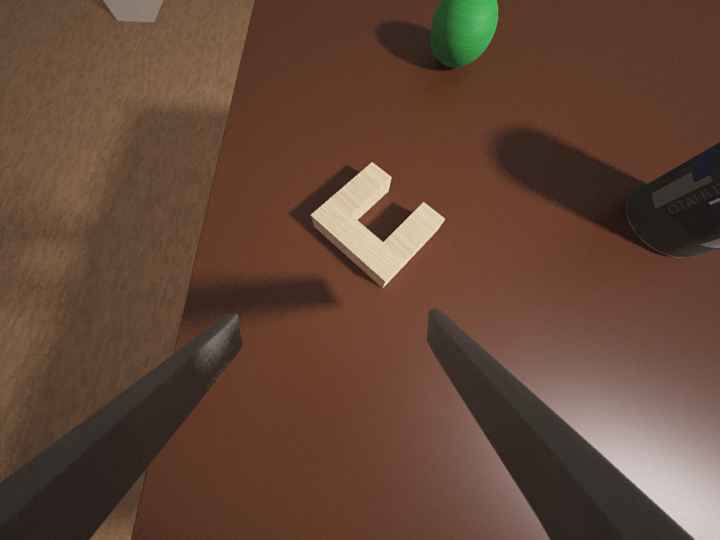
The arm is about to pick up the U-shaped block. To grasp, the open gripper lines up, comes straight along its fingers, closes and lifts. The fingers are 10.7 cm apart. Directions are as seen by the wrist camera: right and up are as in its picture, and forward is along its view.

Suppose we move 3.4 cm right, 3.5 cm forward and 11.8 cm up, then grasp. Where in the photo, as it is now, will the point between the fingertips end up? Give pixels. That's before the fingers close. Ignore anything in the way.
(388, 151)

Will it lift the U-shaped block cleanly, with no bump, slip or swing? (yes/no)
no
